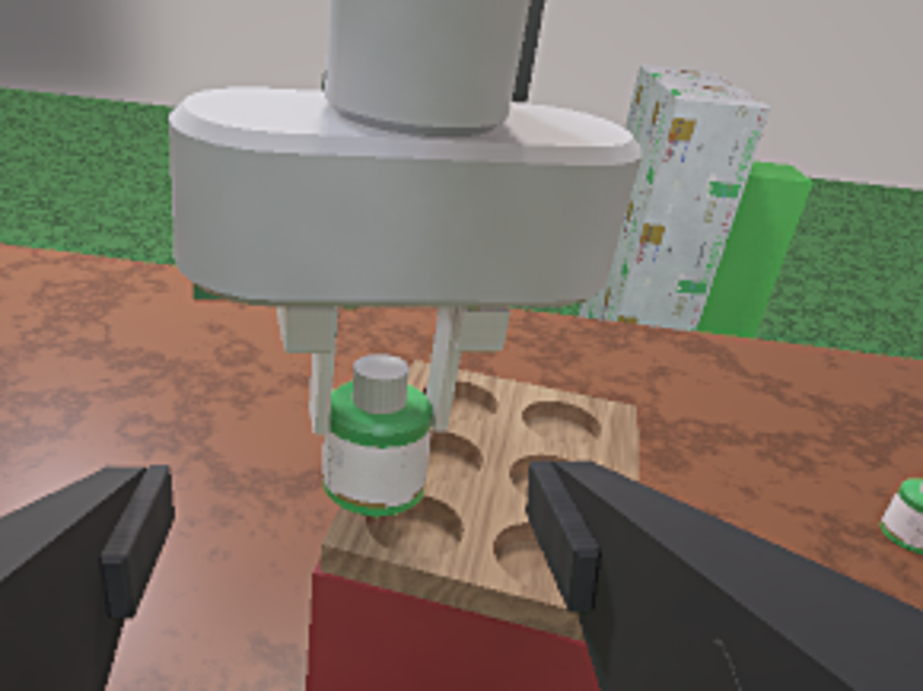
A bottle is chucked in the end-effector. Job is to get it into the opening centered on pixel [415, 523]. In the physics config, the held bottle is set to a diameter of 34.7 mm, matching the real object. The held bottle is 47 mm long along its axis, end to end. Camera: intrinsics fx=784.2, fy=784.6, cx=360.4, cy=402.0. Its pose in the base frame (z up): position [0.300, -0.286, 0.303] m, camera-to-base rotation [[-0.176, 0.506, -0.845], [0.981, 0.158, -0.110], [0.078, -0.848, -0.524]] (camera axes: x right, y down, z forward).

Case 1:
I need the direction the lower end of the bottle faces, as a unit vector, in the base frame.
[0.03, 0.04, -1.00]

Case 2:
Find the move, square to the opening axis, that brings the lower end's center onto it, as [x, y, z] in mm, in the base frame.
[-16.5, 15.3, 0.0]

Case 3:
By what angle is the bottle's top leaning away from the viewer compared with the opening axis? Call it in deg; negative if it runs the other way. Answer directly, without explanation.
2

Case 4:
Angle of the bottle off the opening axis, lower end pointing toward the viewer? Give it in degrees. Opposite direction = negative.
2

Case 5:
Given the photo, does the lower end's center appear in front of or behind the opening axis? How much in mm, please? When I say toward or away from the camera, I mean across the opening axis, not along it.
In front, 16 mm

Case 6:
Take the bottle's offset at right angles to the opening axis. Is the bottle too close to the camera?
Yes.

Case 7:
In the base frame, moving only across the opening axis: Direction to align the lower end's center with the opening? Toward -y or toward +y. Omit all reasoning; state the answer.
+y
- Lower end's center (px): (373, 488)
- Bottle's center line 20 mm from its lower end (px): (376, 439)
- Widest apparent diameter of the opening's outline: 98 px
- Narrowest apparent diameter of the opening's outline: 63 px
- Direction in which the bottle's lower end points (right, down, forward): [-0.04, 0.87, 0.50]
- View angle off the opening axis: 50 degrees
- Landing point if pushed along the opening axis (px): (367, 545)
